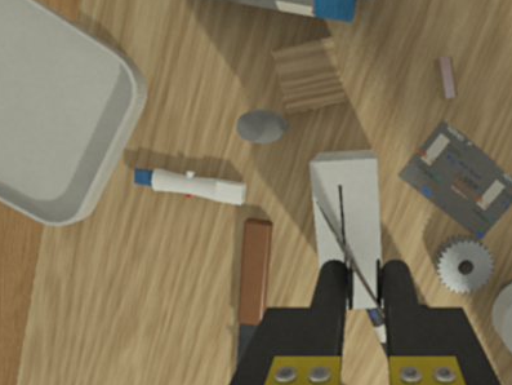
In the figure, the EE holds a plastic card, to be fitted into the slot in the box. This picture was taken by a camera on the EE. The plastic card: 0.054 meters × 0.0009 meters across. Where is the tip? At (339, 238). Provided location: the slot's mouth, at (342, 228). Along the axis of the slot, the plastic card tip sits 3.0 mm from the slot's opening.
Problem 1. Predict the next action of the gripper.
Swing the plastic card's tail end 12 degrees to the left, pivoting on its tip. Turn it 26 degrees clockwise, as seen from its tail end. Shift the plastic card 1.5 mm to the right and 5.3 mm nearer to the camera. Then guide it straight in.
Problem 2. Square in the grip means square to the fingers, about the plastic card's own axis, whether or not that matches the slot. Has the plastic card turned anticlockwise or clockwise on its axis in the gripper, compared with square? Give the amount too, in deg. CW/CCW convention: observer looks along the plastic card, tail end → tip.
anticlockwise, 29 degrees
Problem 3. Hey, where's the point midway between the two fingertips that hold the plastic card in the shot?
(364, 275)
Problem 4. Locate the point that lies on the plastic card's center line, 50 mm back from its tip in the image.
(356, 269)
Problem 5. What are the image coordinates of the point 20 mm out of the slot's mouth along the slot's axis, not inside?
(341, 239)
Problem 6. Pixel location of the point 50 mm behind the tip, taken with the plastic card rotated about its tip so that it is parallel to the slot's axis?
(334, 270)
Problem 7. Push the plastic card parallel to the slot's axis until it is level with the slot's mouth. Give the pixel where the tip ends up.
(339, 236)
